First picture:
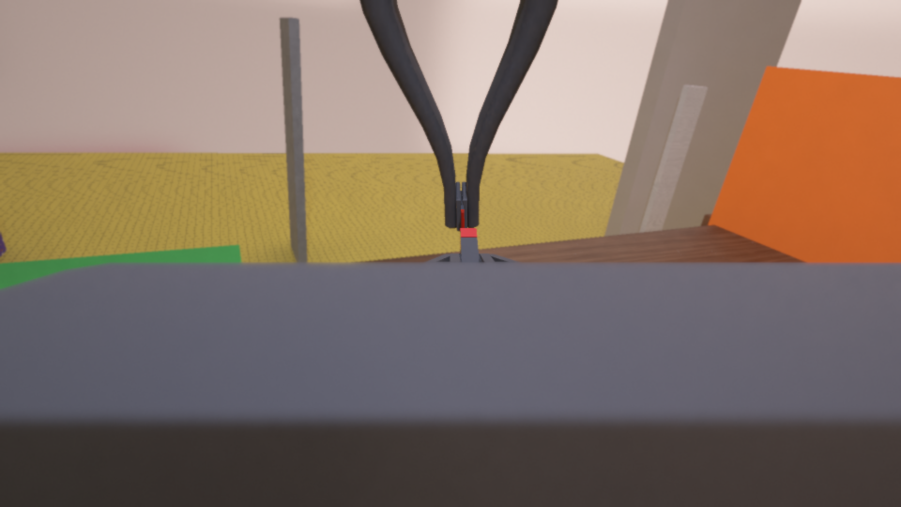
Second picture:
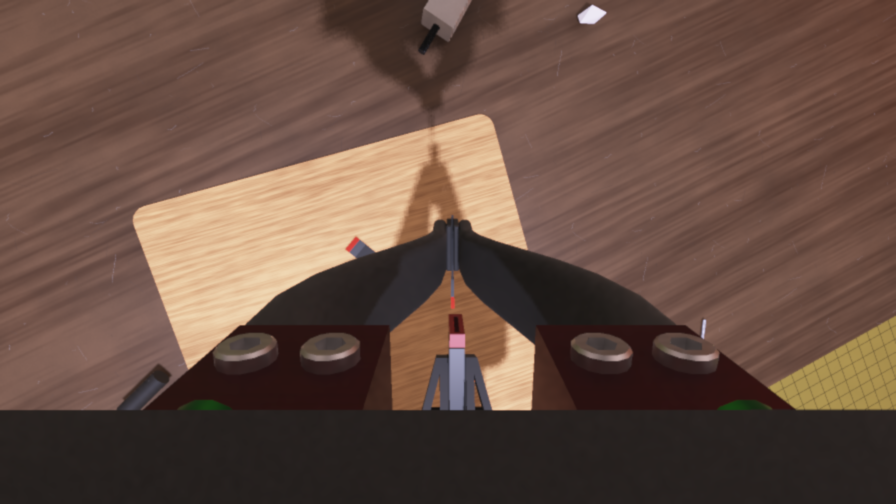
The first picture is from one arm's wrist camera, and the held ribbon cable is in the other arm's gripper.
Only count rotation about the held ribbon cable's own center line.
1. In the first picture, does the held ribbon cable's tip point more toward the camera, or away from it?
toward
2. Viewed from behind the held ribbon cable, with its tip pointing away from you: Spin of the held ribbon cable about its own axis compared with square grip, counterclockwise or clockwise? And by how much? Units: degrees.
0.0 degrees
